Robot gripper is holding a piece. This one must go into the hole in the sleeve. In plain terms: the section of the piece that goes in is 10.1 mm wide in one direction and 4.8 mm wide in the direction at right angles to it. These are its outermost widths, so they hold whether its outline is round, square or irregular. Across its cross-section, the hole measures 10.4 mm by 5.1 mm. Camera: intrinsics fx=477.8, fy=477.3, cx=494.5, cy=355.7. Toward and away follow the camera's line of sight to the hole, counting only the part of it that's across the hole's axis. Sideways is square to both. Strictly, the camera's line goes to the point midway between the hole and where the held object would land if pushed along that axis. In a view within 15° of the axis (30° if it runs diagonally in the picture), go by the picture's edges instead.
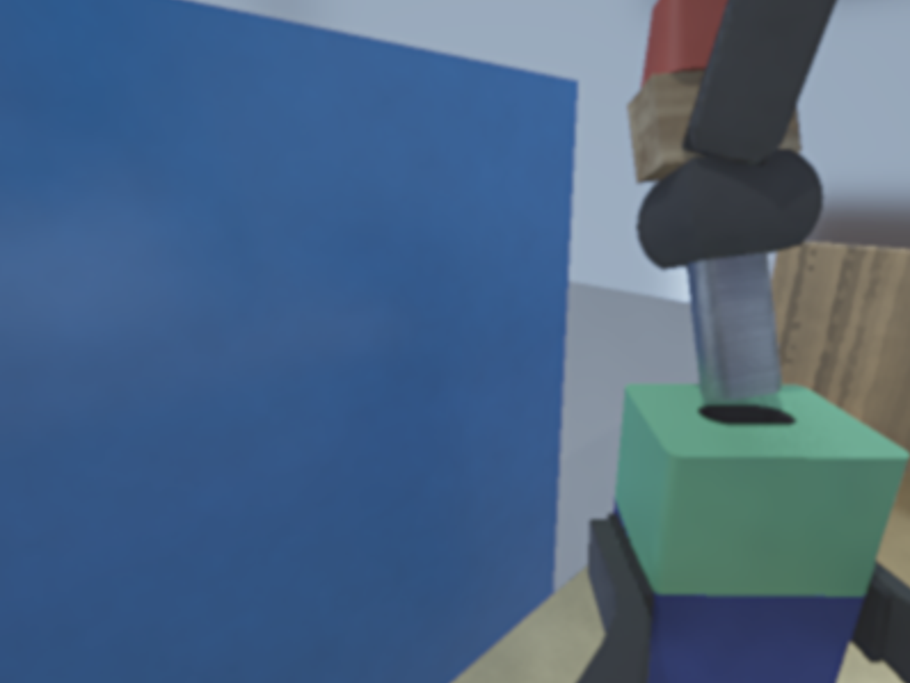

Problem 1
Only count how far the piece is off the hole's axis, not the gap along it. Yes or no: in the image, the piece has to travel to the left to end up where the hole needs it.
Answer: No
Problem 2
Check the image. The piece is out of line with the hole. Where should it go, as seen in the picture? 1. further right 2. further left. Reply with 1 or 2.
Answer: 1
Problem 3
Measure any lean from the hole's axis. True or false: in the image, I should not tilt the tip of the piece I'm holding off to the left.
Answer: False
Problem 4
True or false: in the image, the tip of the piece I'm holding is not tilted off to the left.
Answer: True
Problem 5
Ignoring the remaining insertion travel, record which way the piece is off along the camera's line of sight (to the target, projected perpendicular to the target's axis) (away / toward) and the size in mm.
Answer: Away, 1.7 mm
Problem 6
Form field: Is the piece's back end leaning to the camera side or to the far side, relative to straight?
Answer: The back end leans 9.8° to the far side.
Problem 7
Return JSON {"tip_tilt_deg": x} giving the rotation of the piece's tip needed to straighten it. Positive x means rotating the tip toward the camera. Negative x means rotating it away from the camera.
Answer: {"tip_tilt_deg": -9.8}
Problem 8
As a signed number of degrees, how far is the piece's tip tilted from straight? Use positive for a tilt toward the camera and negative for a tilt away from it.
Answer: +9.8°
